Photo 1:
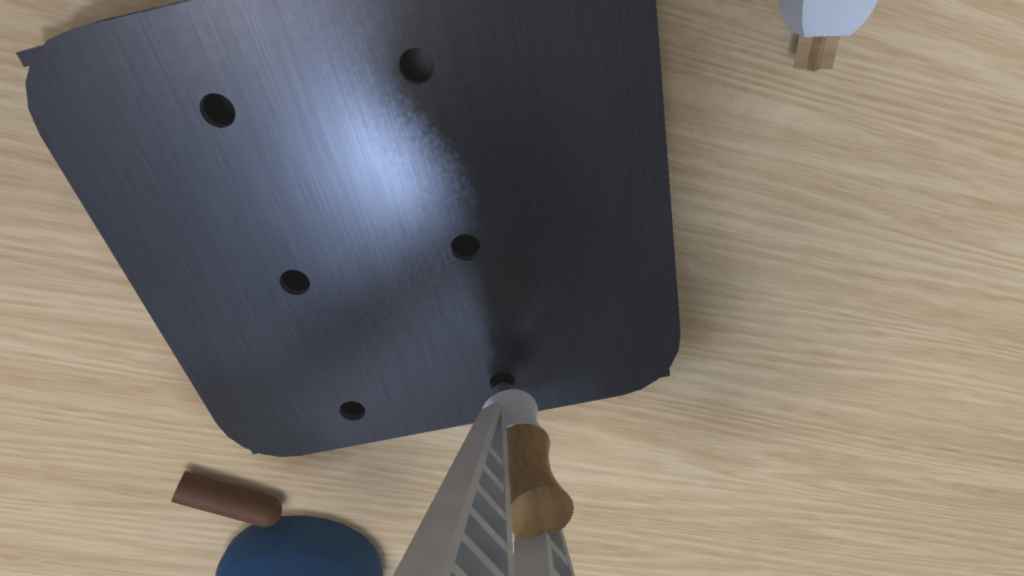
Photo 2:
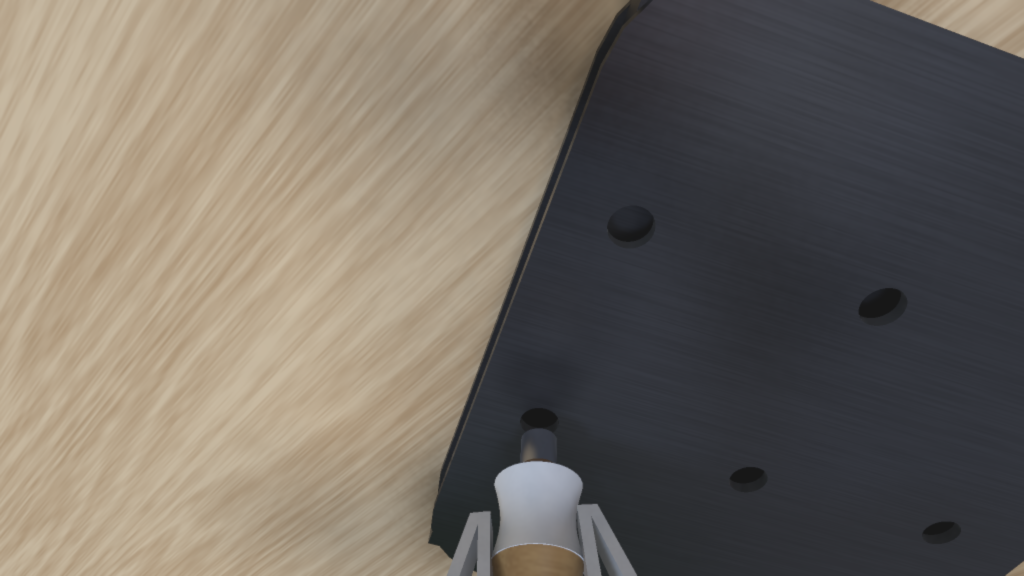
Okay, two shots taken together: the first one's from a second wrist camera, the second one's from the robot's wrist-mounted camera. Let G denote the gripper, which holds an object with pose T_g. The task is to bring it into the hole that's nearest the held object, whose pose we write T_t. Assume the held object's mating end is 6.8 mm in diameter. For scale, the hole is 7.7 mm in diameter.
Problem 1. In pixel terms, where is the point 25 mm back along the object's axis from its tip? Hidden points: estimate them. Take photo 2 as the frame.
(537, 569)
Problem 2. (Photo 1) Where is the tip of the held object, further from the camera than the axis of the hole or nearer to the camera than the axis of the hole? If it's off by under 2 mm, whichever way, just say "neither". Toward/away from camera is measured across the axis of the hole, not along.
neither
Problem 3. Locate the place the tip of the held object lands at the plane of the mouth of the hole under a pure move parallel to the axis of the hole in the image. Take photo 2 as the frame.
(539, 422)
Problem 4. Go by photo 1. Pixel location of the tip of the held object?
(502, 392)
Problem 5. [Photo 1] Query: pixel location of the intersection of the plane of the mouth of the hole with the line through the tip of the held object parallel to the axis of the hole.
(502, 382)
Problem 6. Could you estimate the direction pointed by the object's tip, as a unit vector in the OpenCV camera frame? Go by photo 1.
[-0.19, -0.42, 0.89]
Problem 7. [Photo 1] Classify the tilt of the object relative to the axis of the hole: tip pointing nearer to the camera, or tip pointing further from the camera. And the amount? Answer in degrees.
further, 5 degrees
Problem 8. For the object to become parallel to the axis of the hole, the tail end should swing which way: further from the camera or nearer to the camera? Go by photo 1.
further
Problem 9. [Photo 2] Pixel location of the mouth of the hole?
(539, 422)
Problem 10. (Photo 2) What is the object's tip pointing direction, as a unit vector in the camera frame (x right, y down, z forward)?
[0.04, -0.67, 0.74]
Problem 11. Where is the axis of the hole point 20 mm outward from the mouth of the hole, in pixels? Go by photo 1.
(505, 431)
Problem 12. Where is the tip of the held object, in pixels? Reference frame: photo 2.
(538, 438)
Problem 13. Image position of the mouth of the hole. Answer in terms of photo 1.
(502, 382)
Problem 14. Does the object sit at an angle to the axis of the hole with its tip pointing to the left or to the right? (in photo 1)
left
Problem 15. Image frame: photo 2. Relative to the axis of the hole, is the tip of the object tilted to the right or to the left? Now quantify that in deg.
left, 1 degree
